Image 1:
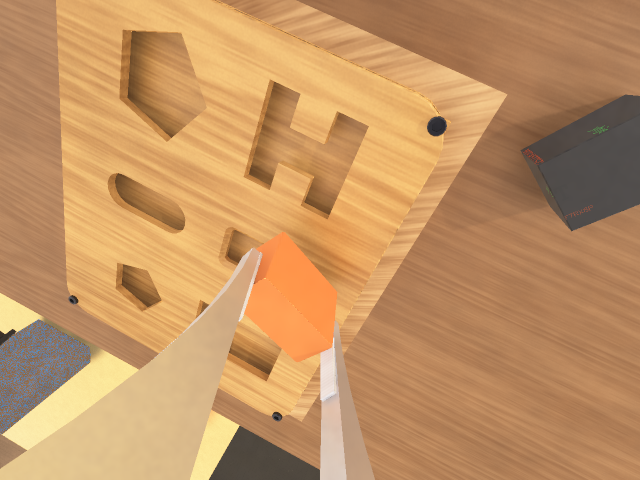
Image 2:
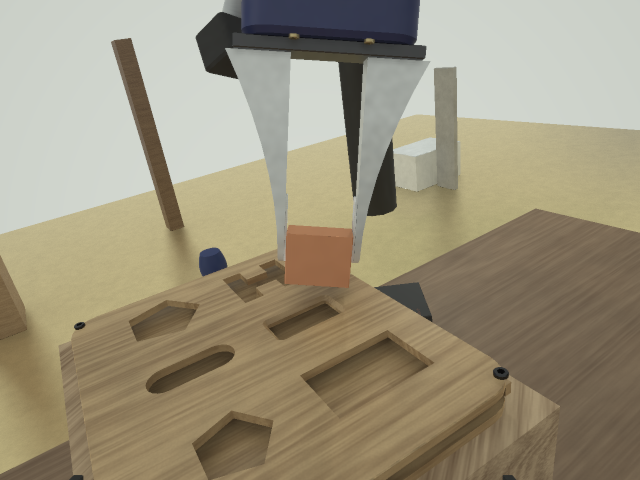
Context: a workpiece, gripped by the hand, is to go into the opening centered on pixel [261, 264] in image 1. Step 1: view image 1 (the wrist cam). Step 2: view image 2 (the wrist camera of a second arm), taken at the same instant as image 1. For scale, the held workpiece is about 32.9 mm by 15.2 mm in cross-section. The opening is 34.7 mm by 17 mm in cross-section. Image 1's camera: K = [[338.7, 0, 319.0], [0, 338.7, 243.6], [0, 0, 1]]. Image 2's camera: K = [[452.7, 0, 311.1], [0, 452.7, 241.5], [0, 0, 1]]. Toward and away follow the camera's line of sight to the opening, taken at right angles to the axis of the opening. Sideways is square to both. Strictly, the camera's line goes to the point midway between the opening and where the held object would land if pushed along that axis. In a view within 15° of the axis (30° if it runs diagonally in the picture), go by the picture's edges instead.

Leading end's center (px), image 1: [296, 272]
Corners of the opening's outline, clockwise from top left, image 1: [230, 230], [304, 268], [291, 298], [221, 261]
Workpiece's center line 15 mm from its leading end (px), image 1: [289, 298]
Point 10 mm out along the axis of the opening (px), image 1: [250, 276]
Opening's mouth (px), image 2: [304, 316]
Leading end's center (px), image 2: [316, 280]
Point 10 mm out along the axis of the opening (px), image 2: [301, 298]
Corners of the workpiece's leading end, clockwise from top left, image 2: [286, 272], [347, 276], [349, 288], [284, 283]
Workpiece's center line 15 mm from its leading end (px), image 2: [318, 253]
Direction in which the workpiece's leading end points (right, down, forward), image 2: [-0.06, 0.95, 0.32]
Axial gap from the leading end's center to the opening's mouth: 9 mm
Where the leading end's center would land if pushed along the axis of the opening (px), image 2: [319, 294]
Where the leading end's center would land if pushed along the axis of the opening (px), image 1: [304, 261]
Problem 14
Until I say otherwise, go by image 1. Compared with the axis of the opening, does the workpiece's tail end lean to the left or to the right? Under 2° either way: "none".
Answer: Right
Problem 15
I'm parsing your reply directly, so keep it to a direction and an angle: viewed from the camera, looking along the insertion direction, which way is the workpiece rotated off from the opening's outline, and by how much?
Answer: clockwise 32.4°
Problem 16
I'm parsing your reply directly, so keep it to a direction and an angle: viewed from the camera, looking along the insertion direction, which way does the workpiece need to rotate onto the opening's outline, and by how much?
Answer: counterclockwise 32.4°
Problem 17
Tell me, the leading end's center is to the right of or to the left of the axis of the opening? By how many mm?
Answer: 13 mm right
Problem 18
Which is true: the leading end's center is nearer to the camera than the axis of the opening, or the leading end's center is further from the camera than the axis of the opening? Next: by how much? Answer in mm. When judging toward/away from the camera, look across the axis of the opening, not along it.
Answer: 16 mm nearer
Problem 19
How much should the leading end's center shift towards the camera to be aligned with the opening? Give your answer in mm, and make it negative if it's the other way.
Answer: -16
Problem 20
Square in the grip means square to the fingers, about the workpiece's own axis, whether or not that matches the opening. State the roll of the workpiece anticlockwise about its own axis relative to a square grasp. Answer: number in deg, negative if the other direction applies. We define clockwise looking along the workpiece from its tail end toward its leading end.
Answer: -5.7
